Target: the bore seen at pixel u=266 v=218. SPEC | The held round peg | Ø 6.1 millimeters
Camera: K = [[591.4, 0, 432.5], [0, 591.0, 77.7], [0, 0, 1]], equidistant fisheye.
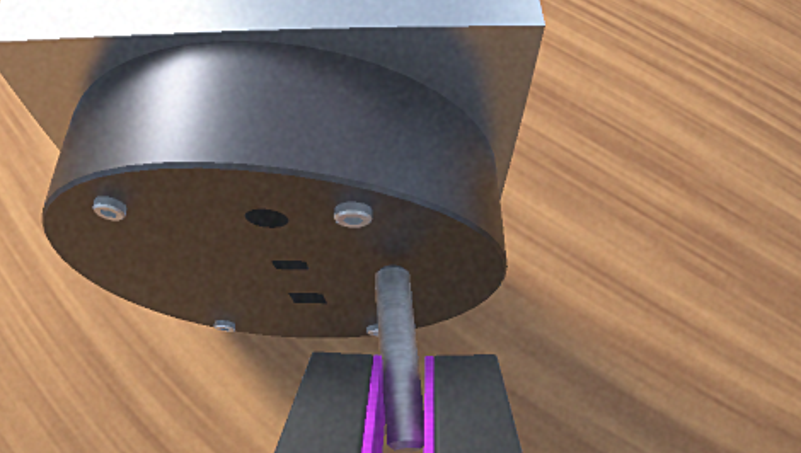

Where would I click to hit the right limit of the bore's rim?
x=288, y=220
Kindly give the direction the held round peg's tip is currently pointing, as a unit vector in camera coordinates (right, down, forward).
[-0.11, -0.70, 0.71]
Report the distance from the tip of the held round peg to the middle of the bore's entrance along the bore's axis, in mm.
2 mm
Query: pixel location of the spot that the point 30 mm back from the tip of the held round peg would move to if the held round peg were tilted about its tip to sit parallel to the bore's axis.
x=394, y=440
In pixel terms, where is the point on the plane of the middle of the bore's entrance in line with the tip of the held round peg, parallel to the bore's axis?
x=391, y=262
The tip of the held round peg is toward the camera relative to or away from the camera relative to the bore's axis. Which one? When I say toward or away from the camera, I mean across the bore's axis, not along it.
Away
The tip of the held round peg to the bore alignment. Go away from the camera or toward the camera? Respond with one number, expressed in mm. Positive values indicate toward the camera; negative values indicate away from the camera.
16
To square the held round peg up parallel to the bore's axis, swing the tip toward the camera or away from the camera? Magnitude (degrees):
Toward, 7.2°
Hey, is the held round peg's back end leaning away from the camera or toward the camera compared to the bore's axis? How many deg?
Toward, 7.2°
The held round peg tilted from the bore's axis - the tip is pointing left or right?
Left
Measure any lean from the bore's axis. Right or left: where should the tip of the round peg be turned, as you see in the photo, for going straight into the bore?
right
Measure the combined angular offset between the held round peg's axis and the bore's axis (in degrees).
7.7°
